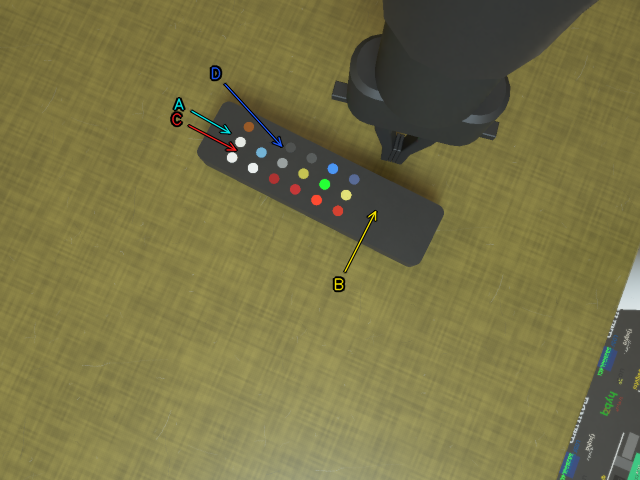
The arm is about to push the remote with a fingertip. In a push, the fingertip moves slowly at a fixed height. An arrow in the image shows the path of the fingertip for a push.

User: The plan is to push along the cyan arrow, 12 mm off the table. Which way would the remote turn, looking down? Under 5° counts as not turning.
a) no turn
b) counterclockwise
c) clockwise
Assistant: a
